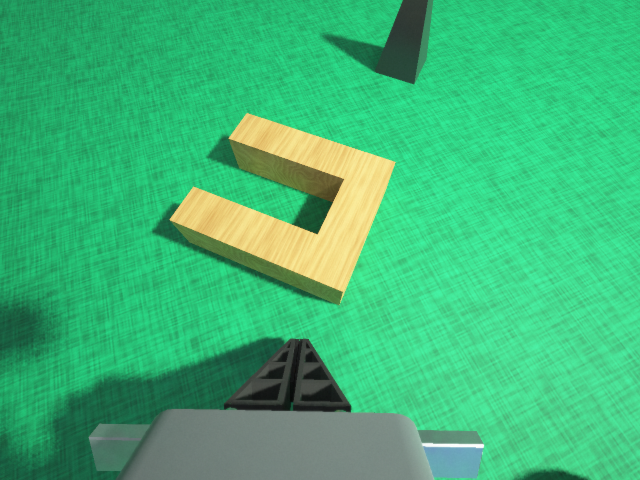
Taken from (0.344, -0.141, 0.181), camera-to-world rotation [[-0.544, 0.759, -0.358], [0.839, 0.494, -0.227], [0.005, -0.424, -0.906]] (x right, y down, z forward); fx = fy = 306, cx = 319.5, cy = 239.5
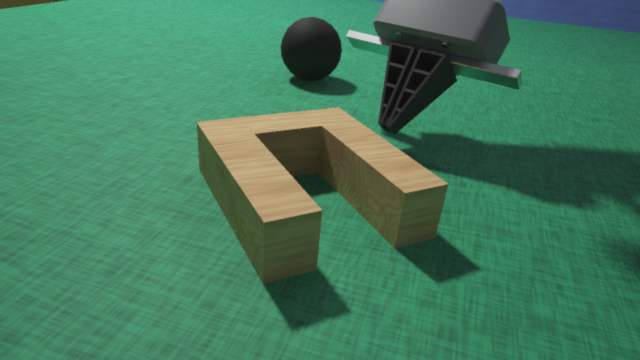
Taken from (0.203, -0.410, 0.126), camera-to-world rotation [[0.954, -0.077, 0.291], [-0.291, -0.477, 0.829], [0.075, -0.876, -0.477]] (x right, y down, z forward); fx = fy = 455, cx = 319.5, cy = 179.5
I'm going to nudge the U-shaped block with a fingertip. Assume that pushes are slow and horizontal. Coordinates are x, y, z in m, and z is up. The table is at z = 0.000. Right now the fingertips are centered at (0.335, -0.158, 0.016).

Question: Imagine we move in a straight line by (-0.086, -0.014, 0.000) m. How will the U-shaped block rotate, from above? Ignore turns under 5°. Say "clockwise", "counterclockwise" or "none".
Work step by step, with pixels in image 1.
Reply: The push goes from (299, 348) to (360, 212).
In image 1, it goes mostly up.
The center of mass is at (299, 206).
The push's line passes right of the center of mass.
Pushing up, right of the center of mass, turns it counterclockwise.
Answer: counterclockwise

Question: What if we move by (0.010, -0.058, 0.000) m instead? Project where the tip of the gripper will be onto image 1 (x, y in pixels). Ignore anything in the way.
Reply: (199, 303)

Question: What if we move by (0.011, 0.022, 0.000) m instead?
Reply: (324, 394)

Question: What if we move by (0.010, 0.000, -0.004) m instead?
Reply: (288, 366)
